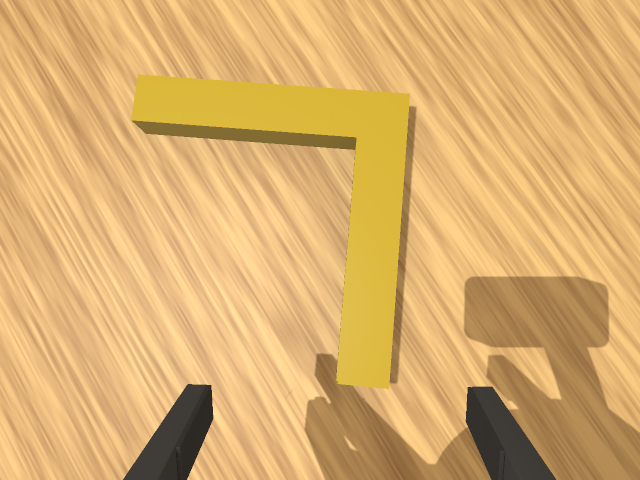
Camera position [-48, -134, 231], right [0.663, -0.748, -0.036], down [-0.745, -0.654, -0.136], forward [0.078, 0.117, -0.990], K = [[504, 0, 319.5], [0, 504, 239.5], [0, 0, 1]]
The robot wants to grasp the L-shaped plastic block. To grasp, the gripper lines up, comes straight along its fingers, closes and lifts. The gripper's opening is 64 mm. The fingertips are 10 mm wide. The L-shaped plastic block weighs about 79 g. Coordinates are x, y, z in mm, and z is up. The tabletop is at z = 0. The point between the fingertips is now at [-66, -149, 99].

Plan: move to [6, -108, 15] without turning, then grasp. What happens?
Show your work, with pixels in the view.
Open fingertips: [303, 176] and [449, 175]
Their height above the table: 15 mm
Way in: clear.
The fingers overlap it by 4 mm from their tips.
Width at the pads: 22 mm
Once gripped, the pads press on it about 5° from head-on.
Weight: about 79 g
Center of mass: [316, 180]
The pads can hold that.
Answer: It's held firmly, and lifts cleanly.

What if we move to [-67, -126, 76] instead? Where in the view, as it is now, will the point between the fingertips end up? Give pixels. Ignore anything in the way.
[275, 340]
